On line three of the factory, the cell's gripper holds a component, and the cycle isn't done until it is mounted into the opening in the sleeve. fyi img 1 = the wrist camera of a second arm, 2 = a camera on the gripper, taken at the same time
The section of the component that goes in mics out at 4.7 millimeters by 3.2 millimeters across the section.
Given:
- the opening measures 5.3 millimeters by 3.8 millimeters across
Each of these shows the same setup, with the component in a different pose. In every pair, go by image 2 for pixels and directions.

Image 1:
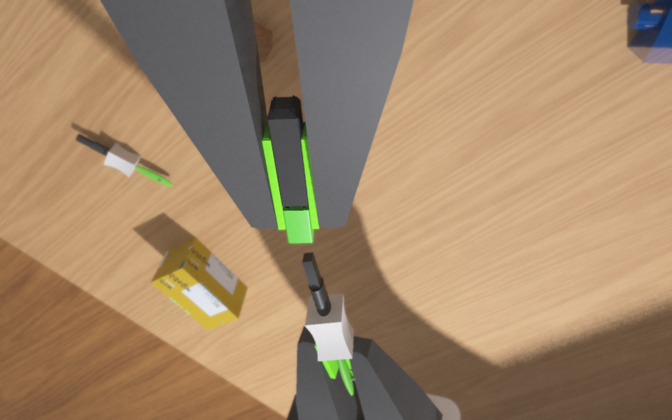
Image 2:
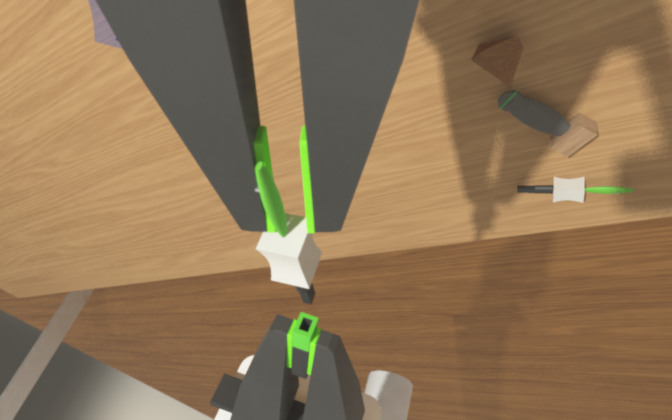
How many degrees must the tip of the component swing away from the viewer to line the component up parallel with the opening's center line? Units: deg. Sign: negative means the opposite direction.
-4.9
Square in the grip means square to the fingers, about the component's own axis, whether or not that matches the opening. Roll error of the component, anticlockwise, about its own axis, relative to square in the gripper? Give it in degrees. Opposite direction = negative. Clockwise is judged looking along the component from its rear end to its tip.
-15.3
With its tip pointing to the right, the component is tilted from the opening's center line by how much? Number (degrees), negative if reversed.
11.5
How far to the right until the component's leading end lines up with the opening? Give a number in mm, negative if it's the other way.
-1
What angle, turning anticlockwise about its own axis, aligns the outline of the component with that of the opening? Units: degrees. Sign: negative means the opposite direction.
-1.5
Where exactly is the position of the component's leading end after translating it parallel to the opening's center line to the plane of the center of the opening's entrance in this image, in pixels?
(308,317)

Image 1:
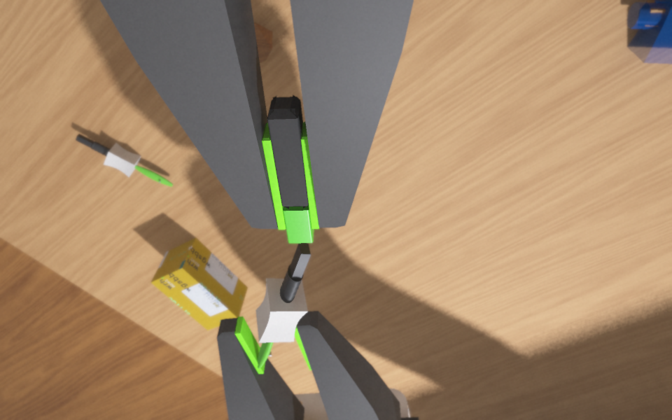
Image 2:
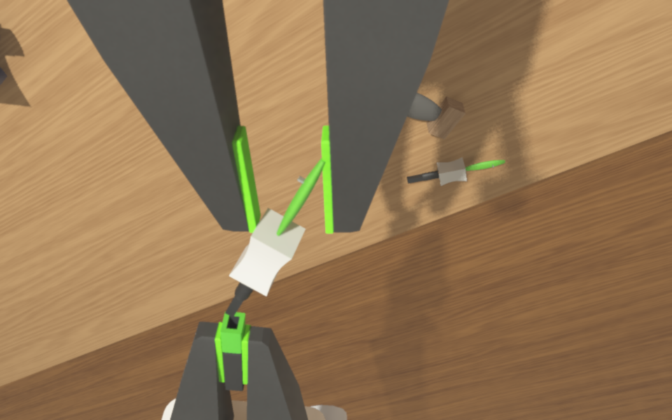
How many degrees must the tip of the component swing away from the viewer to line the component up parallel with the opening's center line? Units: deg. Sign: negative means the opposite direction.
-5.3
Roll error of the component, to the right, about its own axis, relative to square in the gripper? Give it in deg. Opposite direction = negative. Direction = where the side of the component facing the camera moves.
-13.5
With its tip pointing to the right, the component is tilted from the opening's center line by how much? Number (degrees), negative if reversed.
-19.3
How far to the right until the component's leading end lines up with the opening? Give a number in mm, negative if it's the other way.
0
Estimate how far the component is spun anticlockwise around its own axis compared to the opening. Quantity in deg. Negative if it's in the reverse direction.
-13.3
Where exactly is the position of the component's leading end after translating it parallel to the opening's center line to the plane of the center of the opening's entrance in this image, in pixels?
(232,322)

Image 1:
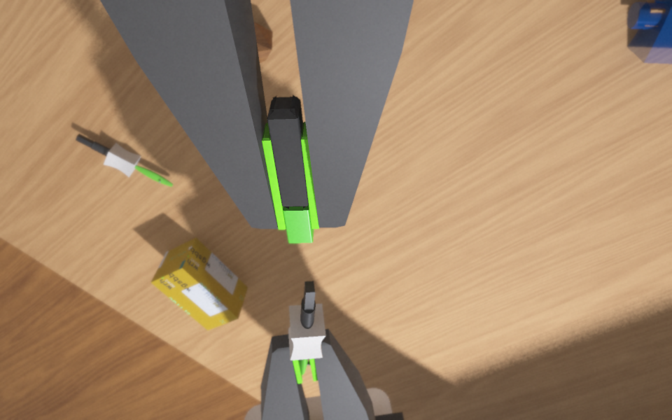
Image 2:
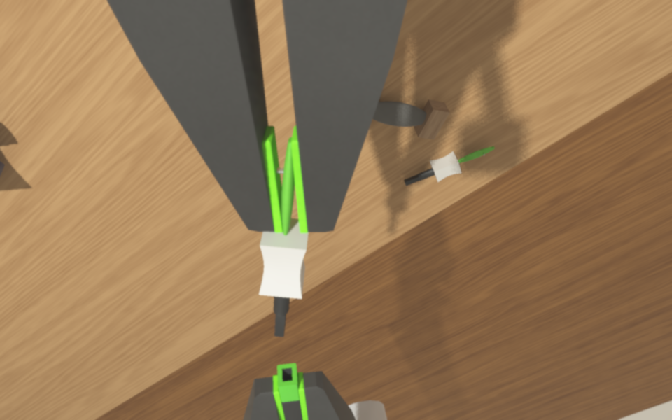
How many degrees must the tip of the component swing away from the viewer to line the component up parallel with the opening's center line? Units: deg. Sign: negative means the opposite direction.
5.3
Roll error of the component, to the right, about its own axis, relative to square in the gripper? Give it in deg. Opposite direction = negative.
0.5
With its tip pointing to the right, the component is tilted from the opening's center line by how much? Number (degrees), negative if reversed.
-8.6
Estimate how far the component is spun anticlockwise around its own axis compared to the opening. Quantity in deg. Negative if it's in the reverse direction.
-8.5
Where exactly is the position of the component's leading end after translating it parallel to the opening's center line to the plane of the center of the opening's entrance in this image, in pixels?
(287,371)

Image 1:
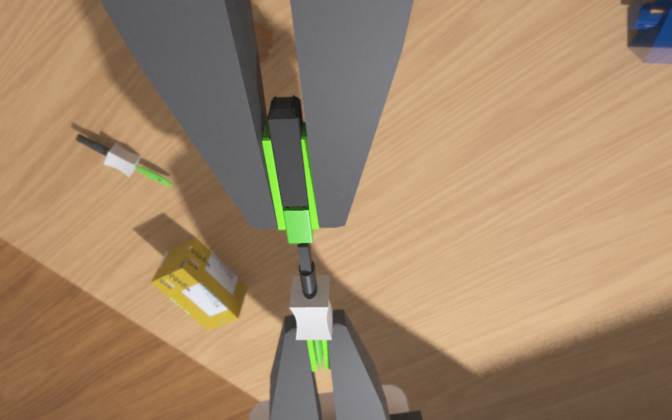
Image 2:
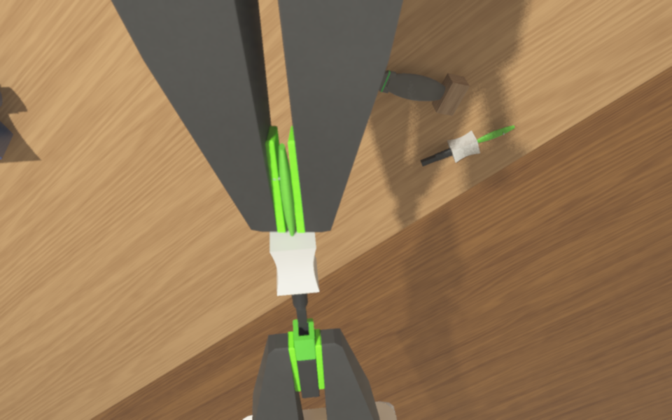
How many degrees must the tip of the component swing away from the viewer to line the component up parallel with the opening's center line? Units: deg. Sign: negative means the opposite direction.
0.0
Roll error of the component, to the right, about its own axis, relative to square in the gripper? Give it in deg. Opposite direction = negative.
7.4
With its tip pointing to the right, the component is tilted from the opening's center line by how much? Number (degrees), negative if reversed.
0.1
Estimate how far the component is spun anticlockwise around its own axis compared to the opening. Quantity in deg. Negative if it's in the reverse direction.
0.0
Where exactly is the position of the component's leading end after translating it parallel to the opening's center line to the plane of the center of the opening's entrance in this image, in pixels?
(303,328)

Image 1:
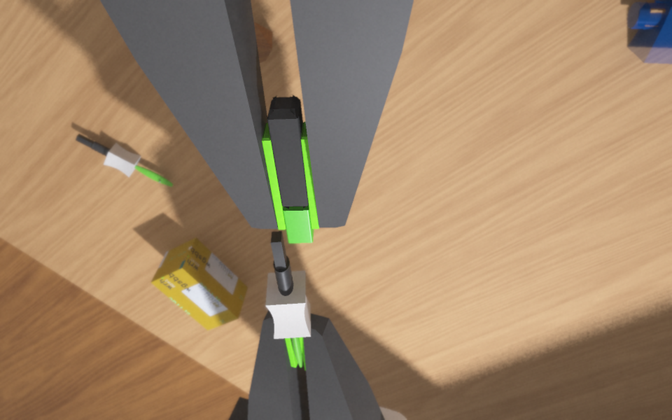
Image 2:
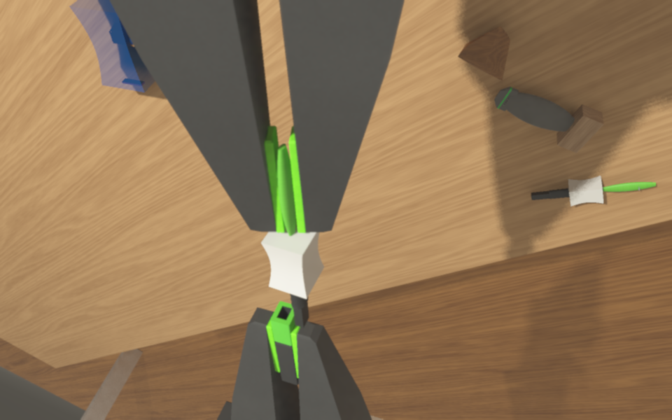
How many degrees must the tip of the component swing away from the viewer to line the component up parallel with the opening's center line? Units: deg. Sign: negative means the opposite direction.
0.0
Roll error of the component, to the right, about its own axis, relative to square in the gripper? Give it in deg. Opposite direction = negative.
-20.5
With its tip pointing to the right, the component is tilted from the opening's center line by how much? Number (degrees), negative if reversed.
0.0
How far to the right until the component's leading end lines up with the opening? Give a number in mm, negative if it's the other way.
-6
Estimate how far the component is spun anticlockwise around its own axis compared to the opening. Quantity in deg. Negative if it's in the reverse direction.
-3.7
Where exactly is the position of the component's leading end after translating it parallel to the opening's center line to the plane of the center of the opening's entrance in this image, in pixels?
(302,321)

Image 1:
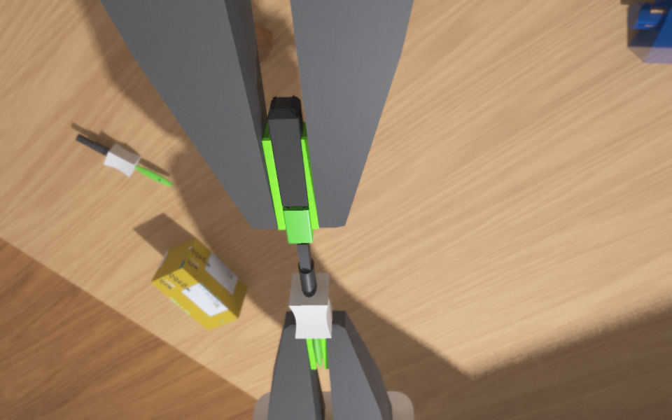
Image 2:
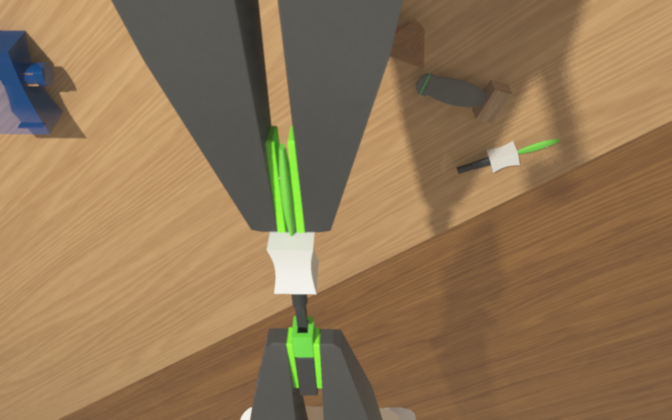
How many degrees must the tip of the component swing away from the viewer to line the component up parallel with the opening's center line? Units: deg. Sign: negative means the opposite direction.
0.0
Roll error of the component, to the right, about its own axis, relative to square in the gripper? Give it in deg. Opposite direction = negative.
0.0
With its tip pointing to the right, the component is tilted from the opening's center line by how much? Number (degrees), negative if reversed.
0.0
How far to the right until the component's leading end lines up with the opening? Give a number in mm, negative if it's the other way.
0
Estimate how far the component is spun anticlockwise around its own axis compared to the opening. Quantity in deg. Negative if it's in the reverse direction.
0.0
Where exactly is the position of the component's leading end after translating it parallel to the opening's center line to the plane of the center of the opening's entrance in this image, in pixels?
(302,326)
